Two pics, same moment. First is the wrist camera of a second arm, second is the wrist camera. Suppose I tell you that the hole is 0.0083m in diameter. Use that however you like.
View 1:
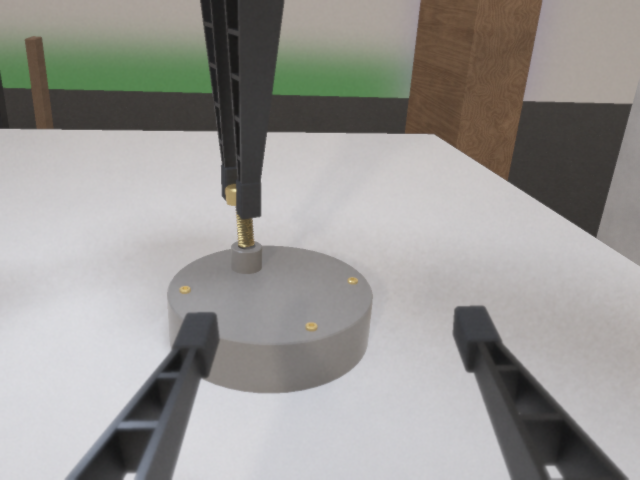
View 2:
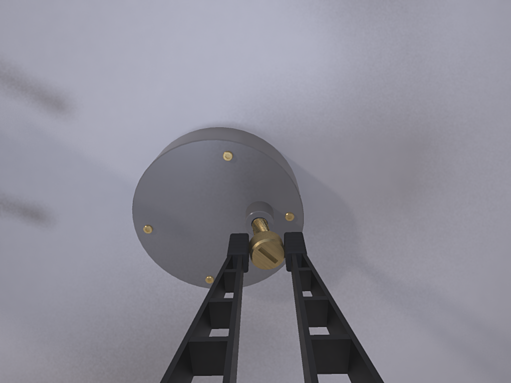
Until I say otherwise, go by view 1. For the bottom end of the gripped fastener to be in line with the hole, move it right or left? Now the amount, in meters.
right, 0.0001 m
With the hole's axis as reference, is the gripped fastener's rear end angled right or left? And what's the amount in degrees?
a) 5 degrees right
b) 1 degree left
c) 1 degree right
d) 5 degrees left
d
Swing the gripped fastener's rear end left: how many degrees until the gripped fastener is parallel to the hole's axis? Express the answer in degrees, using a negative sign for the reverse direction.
-5
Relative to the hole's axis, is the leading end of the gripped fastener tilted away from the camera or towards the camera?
towards
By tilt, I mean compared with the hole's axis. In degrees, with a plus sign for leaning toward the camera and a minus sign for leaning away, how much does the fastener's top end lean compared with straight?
-7°
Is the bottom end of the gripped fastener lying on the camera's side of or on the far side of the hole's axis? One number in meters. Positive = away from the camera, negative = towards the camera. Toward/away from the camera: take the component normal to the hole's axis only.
0.0000
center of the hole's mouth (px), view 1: (246, 245)
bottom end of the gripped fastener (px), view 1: (246, 244)
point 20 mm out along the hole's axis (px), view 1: (247, 205)
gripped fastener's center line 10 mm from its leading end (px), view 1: (244, 224)
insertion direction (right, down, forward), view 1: [-0.06, 0.92, 0.40]
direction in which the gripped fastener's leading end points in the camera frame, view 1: [0.04, 0.95, 0.30]
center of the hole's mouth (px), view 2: (259, 224)
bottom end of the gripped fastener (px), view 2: (259, 224)
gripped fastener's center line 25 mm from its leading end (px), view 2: (267, 251)
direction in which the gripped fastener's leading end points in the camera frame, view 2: [-0.12, -0.37, 0.92]
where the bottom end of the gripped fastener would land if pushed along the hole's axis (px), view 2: (259, 224)
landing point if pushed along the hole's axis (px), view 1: (246, 245)
